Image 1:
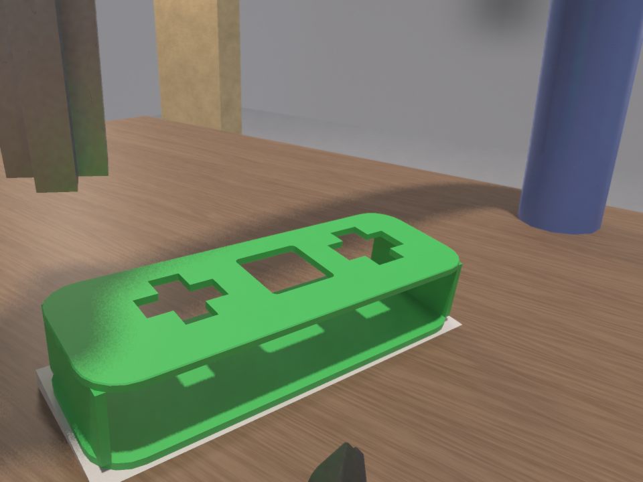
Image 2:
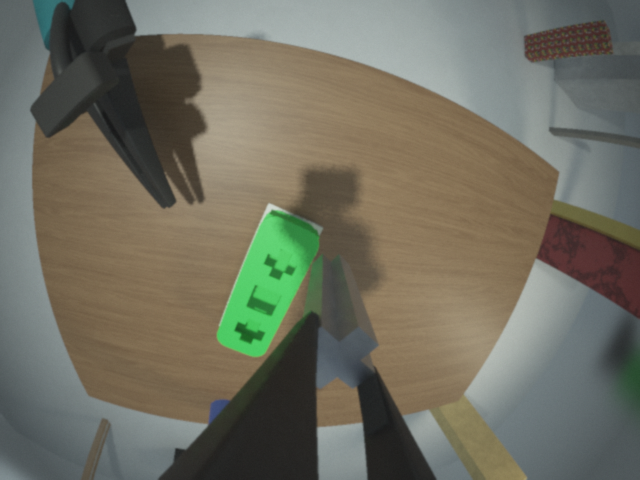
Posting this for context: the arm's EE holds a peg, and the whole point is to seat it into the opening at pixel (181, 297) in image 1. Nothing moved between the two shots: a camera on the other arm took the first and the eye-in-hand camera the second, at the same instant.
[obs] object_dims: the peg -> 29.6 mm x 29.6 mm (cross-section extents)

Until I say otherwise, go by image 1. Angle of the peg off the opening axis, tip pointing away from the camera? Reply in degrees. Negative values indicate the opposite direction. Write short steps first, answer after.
Tip at (59,167)
30 mm back along its center line: (47,78)
If it were straight, that would be at (49,73)
The difference has a component of 3.9 px towards the camera
At about 0.8 px/mm, that's 3.9 / 0.8 = 4.9 mm
Its back end leans asin(4.9 / 30) = 9° that way, so its tip points away from the camera
Answer: +9
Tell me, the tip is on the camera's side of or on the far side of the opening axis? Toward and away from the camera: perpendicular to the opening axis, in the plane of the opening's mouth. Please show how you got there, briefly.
Image 1: tip at (59,167), opening at (181,297)
Image 2: tip at (330,271), opening at (280,265)
Let g be the gap along the axis, d the offset away from image 1's camera, and s the offset to the right in image 1
s ≈ -36.0 mm
In image 1 it looks 42.9 mm out along the axis: 0.84 g + 0.55 d + 0.06 s = 42.9
In image 2 it looks 40.0 mm across the axis (right is positive): 0.81 d - 0.59 s = 40.0
Solving: g = 38.5 mm, d = 23.2 mm
Answer: far side
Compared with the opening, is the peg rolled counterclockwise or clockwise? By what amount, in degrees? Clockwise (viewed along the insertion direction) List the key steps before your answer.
Across its tip, its midline runs from (8,168) to (108,166)
Matched to the opening, that would run from (9,176) to (105,159)
So it's rolled about 20° clockwise
Answer: 20° clockwise
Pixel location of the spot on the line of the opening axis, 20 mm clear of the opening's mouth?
(181,245)
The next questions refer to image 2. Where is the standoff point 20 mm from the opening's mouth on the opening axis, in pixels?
(279,273)
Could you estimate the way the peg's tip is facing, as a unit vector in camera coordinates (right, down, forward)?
[0.01, -0.16, 0.99]
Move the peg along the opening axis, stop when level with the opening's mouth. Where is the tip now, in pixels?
(325,255)
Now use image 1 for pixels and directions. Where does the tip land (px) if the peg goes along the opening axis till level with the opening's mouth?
(70,270)
